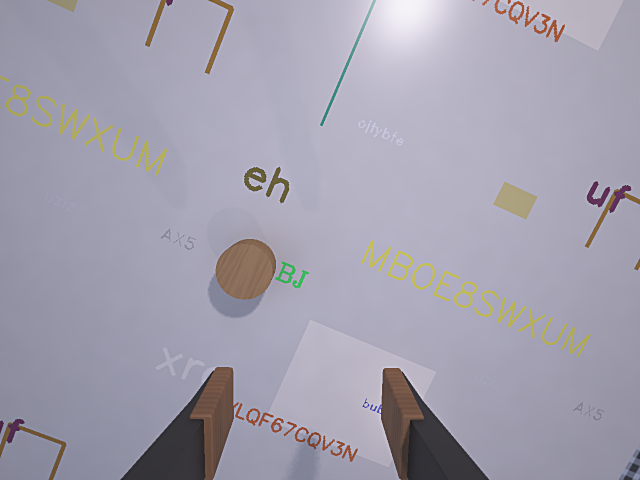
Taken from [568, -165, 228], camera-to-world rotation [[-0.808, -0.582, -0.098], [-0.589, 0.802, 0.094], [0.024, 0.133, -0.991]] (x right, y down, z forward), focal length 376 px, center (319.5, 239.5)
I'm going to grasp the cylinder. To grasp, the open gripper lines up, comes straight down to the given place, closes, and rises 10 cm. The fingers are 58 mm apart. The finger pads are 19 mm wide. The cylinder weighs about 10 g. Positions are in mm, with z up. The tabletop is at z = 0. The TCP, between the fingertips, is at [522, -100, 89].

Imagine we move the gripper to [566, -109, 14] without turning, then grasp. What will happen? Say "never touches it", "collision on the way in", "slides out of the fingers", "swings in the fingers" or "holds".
holds

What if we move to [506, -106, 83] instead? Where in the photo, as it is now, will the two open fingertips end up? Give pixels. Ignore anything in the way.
[278, 393] and [418, 394]

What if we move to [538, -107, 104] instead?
[199, 376] and [366, 377]

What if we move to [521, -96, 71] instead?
[239, 378] and [370, 378]

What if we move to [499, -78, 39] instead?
[266, 397] and [373, 397]

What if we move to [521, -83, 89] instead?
[211, 426] and [358, 426]

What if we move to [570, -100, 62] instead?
[158, 303] and [287, 304]

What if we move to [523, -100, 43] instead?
[250, 343] and [362, 344]

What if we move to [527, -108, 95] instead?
[232, 375] and [386, 376]
